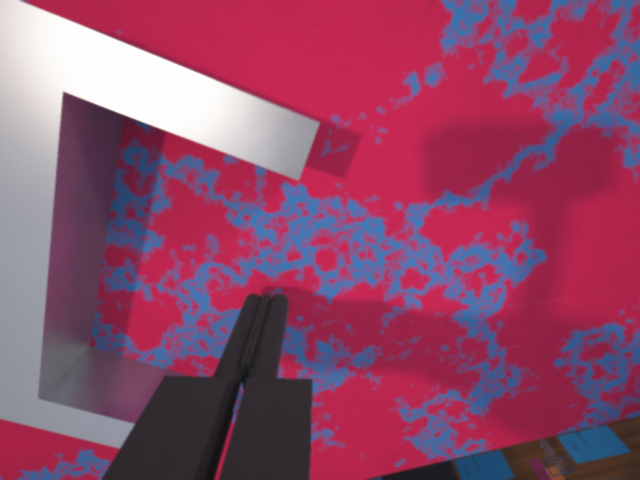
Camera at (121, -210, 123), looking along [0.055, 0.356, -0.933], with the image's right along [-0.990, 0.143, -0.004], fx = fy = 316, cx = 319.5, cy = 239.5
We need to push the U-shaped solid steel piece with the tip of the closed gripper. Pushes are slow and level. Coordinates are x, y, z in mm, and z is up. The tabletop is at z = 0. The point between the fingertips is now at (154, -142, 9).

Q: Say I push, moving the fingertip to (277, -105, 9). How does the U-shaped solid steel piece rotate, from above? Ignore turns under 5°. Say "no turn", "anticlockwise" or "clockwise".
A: clockwise

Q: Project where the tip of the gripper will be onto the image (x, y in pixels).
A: (31, 399)

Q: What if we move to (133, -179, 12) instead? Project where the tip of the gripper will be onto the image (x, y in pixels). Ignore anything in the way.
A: (302, 213)

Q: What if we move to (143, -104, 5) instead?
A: (307, 364)

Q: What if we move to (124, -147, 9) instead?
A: (336, 283)

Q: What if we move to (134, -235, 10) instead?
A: (269, 36)
